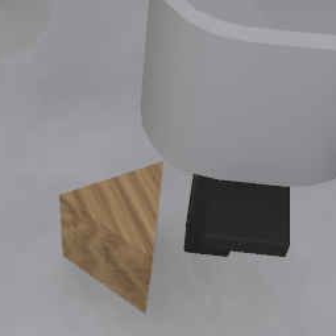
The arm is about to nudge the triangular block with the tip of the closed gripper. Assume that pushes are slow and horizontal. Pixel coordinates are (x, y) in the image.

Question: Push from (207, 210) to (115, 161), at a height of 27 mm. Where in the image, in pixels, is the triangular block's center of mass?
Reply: (122, 235)

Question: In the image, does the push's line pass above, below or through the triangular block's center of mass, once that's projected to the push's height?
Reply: Above it

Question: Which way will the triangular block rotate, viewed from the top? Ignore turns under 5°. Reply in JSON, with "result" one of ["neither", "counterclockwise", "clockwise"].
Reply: {"result": "counterclockwise"}
